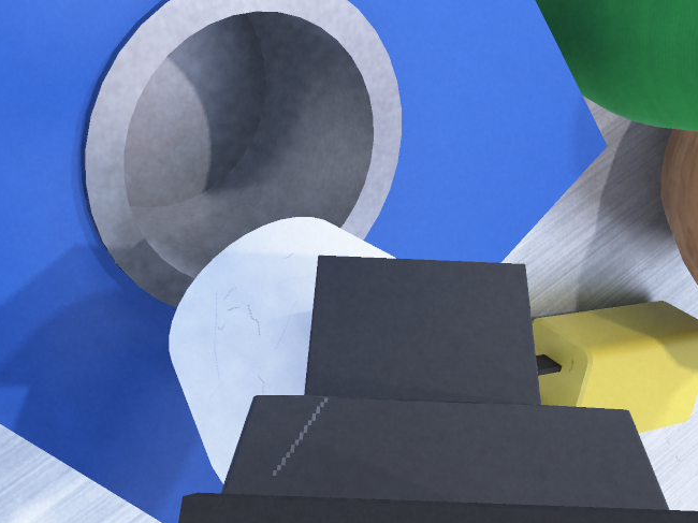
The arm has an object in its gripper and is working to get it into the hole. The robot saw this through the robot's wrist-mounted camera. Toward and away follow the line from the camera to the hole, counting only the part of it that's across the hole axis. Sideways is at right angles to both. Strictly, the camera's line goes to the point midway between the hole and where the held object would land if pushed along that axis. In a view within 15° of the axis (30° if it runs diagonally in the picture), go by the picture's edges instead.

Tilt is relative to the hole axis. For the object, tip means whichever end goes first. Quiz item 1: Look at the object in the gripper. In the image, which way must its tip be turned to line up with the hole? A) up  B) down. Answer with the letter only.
B

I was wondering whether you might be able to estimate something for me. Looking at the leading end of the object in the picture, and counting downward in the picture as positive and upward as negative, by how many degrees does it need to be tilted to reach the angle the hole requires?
+7.7°

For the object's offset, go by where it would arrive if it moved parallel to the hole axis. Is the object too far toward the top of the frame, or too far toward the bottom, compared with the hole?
Too far toward the bottom

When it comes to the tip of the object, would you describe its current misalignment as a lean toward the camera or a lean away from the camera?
Toward

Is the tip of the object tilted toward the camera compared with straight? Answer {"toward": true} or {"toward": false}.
{"toward": true}

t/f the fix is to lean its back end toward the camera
true
